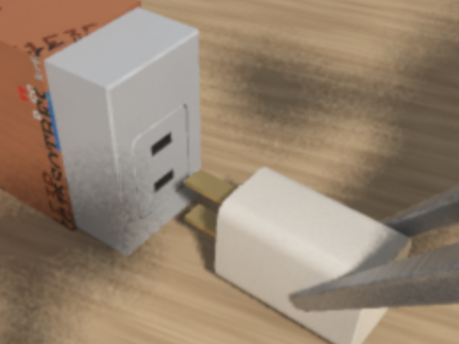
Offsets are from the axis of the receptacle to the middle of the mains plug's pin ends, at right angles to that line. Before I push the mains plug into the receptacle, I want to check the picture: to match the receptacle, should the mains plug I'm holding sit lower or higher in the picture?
higher
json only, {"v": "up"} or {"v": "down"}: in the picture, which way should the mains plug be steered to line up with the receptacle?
{"v": "up"}
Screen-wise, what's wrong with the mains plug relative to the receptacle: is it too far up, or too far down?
It's too far down on the screen.
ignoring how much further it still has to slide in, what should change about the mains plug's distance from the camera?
make it closer
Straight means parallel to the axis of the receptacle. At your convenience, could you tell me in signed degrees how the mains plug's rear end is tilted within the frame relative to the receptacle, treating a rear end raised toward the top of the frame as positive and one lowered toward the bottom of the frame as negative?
-2°
